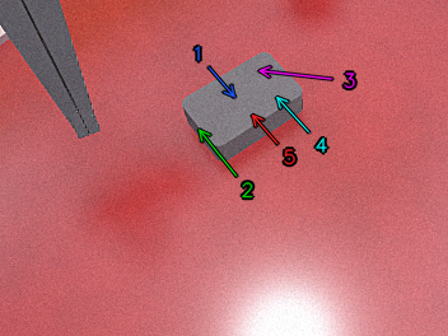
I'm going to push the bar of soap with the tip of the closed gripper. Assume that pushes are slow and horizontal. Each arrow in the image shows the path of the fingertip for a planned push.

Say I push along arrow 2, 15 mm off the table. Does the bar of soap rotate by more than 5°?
Yes.
